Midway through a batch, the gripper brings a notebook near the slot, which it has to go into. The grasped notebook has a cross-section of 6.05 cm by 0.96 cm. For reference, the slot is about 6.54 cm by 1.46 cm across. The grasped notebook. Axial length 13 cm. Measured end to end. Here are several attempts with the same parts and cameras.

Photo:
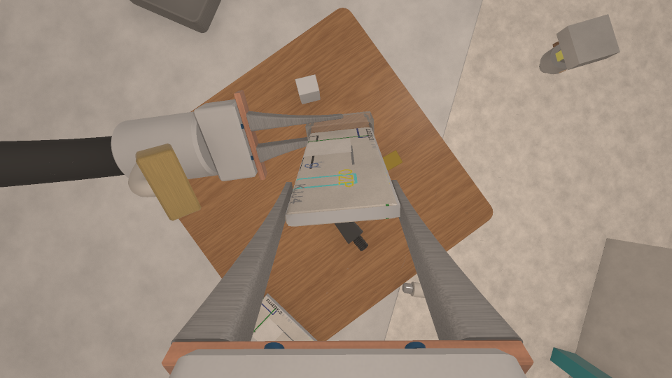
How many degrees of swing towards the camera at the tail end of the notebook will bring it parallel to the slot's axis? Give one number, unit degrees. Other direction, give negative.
0

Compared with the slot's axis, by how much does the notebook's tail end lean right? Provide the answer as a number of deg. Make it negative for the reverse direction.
0

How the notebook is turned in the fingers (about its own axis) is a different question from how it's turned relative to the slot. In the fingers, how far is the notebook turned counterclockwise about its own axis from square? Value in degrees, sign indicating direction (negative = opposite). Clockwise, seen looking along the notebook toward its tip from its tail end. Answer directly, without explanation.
5

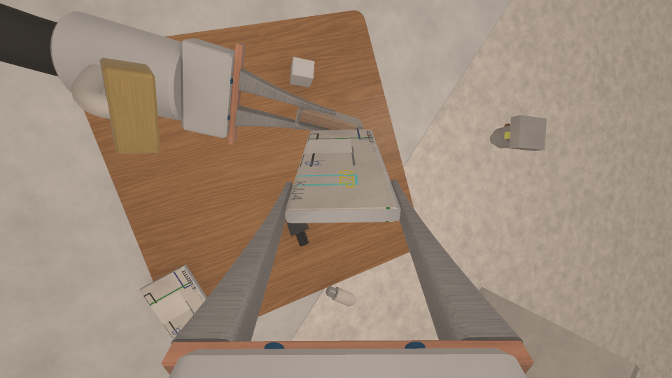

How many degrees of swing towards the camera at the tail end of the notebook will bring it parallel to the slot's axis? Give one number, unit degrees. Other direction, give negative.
-1

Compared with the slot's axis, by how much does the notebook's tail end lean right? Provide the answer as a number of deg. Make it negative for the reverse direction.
-3

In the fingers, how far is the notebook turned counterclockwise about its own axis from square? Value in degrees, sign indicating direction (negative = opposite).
0

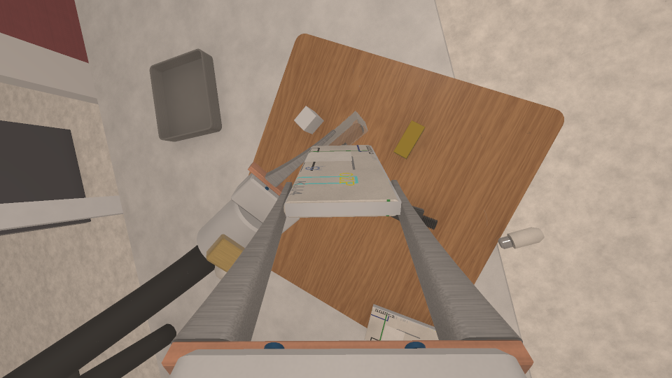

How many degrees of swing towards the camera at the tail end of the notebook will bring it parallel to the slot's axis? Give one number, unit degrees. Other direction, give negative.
-9

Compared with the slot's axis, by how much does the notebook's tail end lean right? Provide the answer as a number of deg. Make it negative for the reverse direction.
0

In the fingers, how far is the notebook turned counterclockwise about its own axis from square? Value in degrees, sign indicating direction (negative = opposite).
0

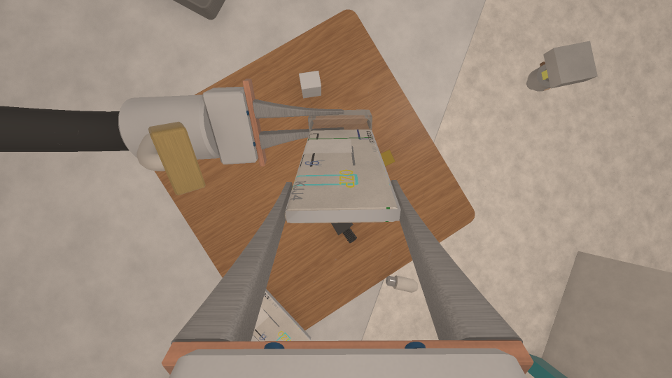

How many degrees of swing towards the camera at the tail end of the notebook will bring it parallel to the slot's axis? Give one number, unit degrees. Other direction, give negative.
0

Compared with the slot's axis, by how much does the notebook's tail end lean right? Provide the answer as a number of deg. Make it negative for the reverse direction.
0

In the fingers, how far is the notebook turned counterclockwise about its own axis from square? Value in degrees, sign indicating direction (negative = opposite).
0

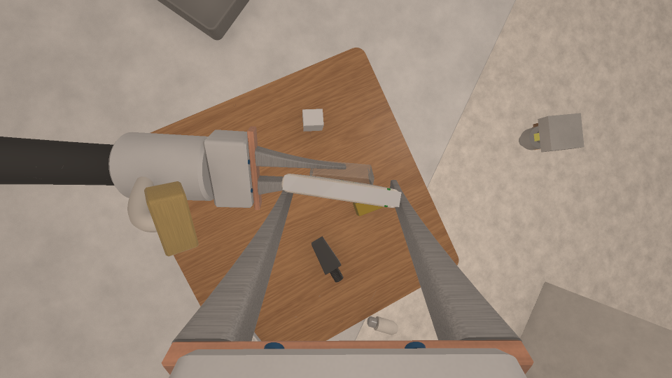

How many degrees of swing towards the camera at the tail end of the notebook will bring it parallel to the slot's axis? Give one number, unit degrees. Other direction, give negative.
-29

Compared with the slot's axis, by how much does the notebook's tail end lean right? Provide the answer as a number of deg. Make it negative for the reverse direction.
0

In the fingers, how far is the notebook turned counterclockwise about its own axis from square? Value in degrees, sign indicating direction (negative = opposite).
-10

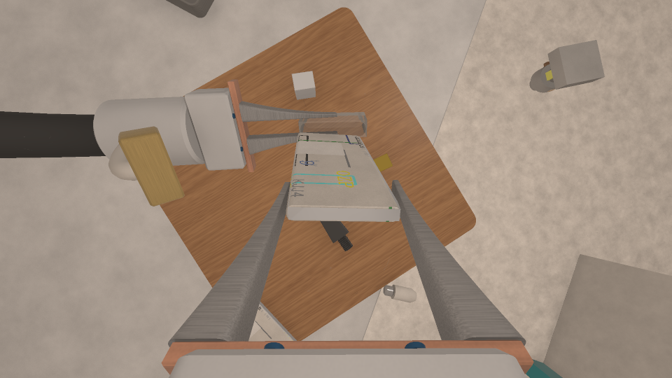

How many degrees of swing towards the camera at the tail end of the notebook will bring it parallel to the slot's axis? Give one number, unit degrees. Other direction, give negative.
-3

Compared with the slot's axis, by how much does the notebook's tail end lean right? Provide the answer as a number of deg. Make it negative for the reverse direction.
5

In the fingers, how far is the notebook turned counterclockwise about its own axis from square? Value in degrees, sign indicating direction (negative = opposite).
-6

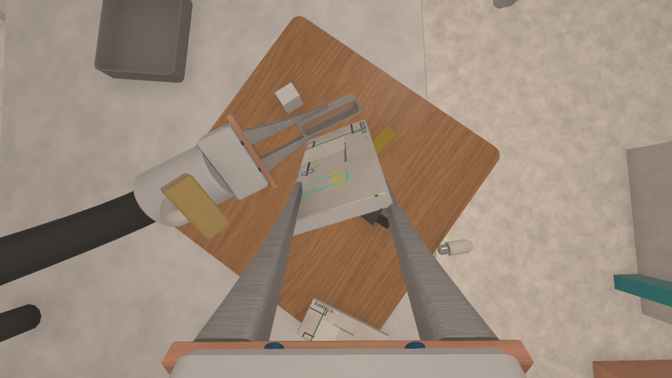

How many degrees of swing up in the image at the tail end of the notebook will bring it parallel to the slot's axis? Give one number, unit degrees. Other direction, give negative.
3

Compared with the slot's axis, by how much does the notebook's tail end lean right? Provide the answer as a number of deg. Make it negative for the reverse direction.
-7

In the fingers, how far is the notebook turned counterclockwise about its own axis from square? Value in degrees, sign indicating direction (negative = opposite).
20

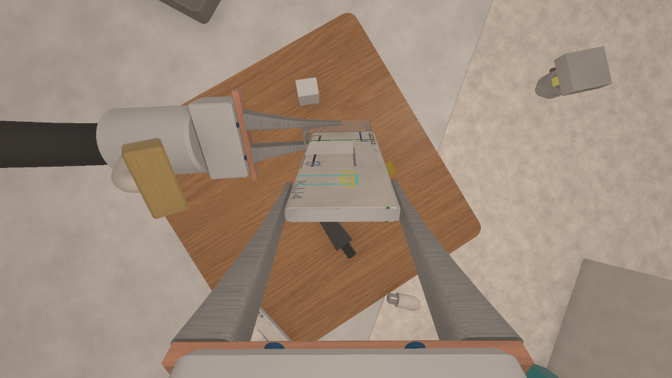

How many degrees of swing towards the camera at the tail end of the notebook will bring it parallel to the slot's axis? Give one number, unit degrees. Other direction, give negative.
-1

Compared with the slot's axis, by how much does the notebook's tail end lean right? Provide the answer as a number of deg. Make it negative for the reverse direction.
-1

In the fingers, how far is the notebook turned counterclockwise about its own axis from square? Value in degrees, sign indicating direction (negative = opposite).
0
